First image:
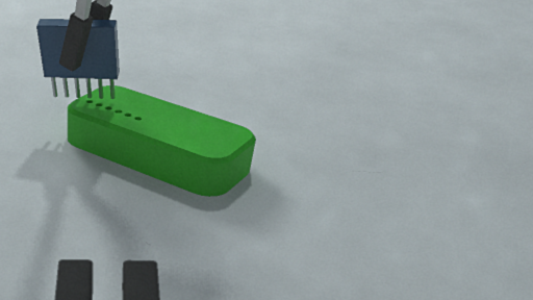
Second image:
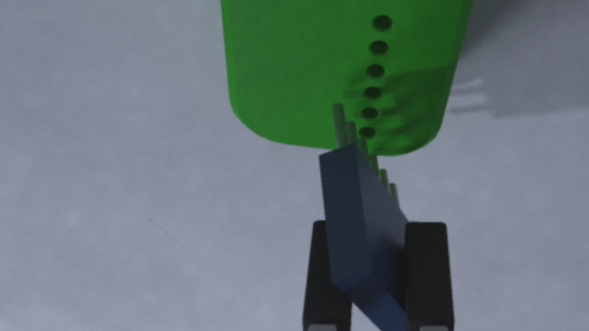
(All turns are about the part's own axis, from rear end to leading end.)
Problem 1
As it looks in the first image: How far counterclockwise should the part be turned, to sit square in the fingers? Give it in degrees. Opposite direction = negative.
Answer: -22
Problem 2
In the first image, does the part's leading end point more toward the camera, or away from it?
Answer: away
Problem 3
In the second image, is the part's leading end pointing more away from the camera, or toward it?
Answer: away
